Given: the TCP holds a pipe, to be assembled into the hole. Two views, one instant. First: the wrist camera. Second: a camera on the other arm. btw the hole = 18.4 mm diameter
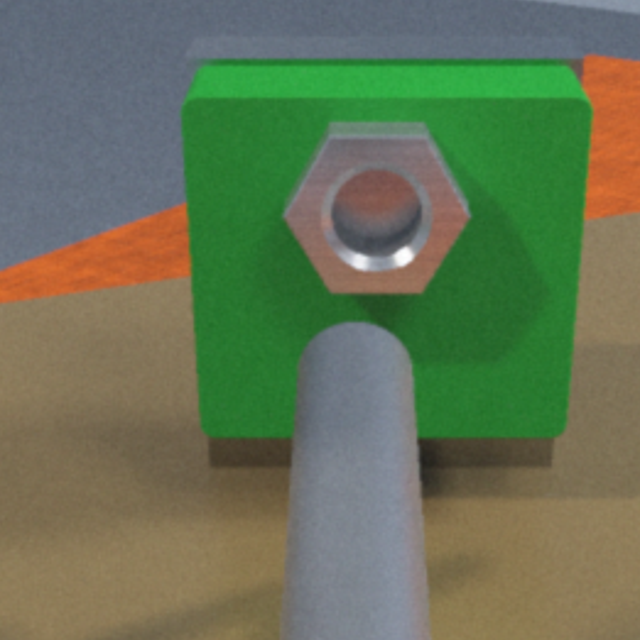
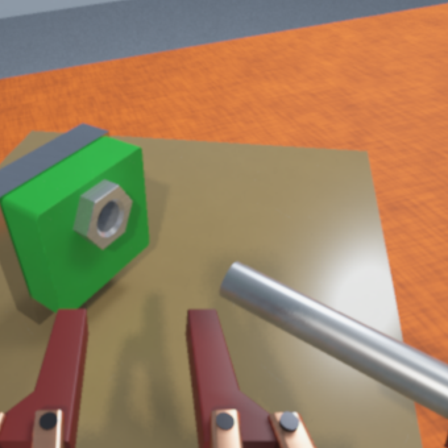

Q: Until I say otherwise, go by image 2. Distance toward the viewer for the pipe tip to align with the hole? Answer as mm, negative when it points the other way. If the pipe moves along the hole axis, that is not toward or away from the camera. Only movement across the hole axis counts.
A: -2.8

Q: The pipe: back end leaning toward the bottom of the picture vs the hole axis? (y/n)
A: Yes

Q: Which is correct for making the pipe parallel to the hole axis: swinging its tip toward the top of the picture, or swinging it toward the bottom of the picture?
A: Down

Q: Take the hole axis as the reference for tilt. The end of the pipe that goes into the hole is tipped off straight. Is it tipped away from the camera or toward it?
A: toward
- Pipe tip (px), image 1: (355, 374)
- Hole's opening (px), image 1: (376, 217)
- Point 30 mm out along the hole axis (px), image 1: (378, 269)
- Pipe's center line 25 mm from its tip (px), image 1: (355, 458)
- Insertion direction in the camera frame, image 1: [0.00, -0.52, 0.86]
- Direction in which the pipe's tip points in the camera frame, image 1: [0.00, -0.58, 0.82]
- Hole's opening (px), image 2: (110, 218)
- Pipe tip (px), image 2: (229, 279)
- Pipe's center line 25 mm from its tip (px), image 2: (280, 305)
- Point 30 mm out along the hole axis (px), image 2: (154, 237)
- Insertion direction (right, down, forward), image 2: [-0.77, -0.35, 0.53]
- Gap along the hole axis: 76.6 mm
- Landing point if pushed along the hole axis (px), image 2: (105, 222)
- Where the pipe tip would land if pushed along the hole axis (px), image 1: (355, 218)
